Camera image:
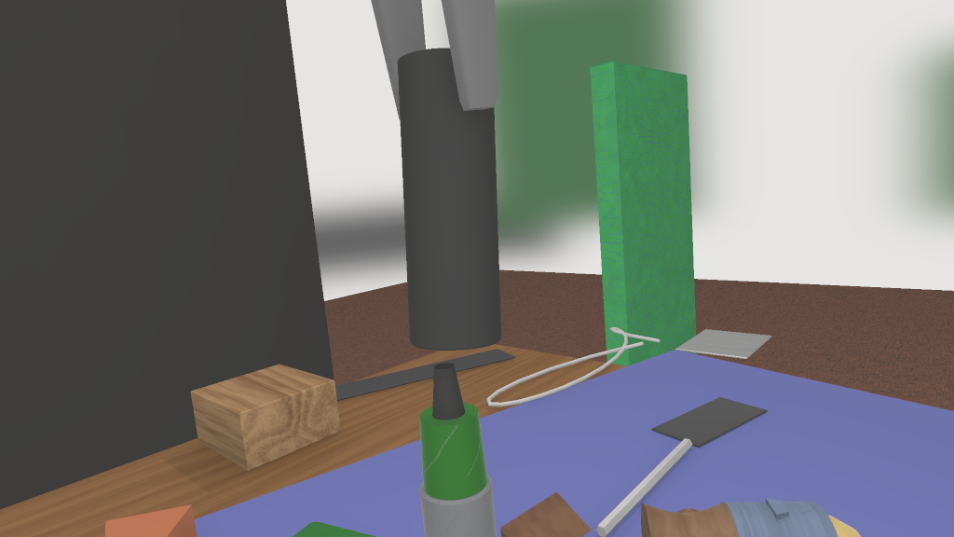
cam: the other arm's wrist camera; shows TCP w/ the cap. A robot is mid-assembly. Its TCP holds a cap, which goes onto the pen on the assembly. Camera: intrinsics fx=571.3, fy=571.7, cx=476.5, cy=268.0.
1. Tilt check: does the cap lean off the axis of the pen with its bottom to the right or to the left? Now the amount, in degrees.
3 degrees left
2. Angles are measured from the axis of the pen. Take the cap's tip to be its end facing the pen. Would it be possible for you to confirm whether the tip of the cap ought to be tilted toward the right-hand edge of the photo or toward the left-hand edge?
It ought to be tilted toward the right-hand edge.
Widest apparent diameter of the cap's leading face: 91 px
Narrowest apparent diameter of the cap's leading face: 19 px
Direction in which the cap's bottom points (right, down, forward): [0.03, 1.00, 0.09]
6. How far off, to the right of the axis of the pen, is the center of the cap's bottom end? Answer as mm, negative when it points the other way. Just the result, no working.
2.9
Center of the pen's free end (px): (444, 366)
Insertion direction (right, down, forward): [0.09, 0.99, 0.14]
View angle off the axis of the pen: 73 degrees
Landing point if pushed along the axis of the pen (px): (458, 363)
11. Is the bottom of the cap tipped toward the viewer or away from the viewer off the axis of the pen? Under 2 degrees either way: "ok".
Toward
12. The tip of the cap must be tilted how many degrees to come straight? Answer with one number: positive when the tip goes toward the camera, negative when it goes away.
-3°
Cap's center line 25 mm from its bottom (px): (451, 218)
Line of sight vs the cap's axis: 78 degrees
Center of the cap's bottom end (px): (455, 340)
